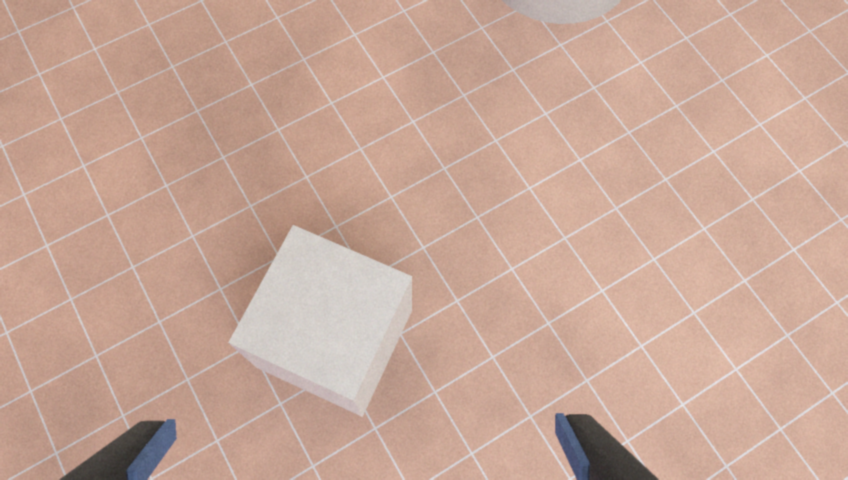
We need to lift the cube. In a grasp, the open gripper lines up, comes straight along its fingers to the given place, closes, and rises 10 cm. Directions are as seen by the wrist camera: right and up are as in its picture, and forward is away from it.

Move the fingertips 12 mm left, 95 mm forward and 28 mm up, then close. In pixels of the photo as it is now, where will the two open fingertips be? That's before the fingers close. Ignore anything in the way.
(239, 269) and (467, 267)

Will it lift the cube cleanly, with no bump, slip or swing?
Yes

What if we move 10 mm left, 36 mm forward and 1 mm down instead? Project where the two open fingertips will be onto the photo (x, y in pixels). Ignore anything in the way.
(184, 394) and (487, 390)

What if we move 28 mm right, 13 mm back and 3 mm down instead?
(303, 465) and (716, 459)

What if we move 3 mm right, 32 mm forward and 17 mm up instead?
(234, 326) and (544, 322)

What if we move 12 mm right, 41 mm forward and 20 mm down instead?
(276, 464) and (570, 459)
